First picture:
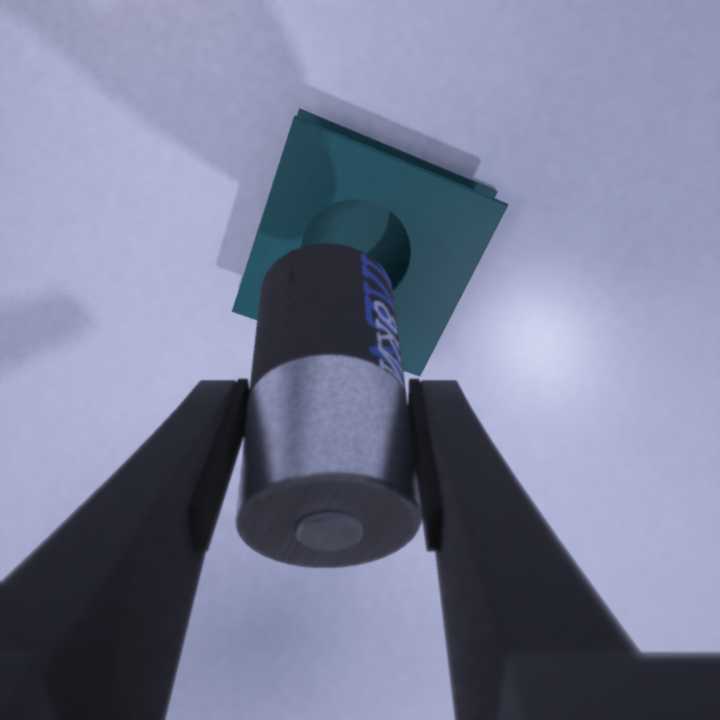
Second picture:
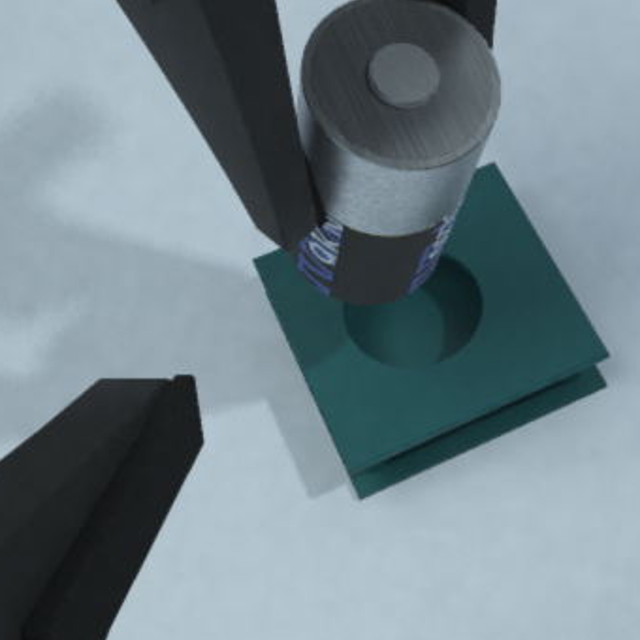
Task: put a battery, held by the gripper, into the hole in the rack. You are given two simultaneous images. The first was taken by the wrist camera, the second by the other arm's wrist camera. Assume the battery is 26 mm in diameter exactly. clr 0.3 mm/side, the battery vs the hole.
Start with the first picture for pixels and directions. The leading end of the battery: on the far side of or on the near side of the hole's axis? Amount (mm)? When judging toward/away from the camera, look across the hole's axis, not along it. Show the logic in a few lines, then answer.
The first picture: tip at [326, 297], hole at [355, 254]
The second picture: tip at [364, 233], hole at [413, 306]
Let g be the gap along the axis, d the offset away from the first picture's camera, and s the offset to the right in the first picture
s ≈ -5.7 mm
In the first picture it looks 8.4 mm out along the axis: 0.33 g + 0.94 d + 0.06 s = 8.4
In the second picture it looks 13.5 mm out along the axis: 0.51 g - 0.73 d + 0.45 s = 13.5
Solving: g = 29.8 mm, d = -1.2 mm
Final answer: 1.2 mm to the near side
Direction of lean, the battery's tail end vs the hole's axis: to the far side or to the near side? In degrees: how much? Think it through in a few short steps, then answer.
If it were straight, the battery would be seen about 23° from end-on
It's seen about 40° from end-on
Its tail end leans 40 - 23 = 17° to the far side, so its tip points to the near side
Final answer: 17° to the far side
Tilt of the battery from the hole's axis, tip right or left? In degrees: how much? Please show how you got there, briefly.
Tip at [326, 297]
50 mm back along its center line: [329, 527]
If it were straight, that would be at [309, 455]
The difference has a component of 23.5 px right
At about 7.59 px/mm, that's 23.5 / 7.59 = 3.1 mm
Its tail end leans asin(3.1 / 50) = 4° that way, so its tip points left
Final answer: 4° left
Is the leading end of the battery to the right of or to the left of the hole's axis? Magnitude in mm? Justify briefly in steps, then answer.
Tip at [326, 297], hole at [355, 254]
Gap along the axis ≈ 30.0 mm
Pushed straight in, it lands at [332, 248]
Its miss has a component of 23.7 px left
Scale that way ≈ 4.15 px/mm
Offset = 23.7 / 4.15 = 5.7 mm
Final answer: 5.7 mm left
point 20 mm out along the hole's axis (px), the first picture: [355, 285]
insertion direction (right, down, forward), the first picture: [0.00, -0.49, 0.87]
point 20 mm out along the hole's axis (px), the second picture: [401, 249]
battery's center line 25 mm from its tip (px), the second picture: [381, 165]
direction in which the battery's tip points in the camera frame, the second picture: [-0.24, 0.32, 0.92]
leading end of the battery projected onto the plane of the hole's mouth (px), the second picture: [386, 320]
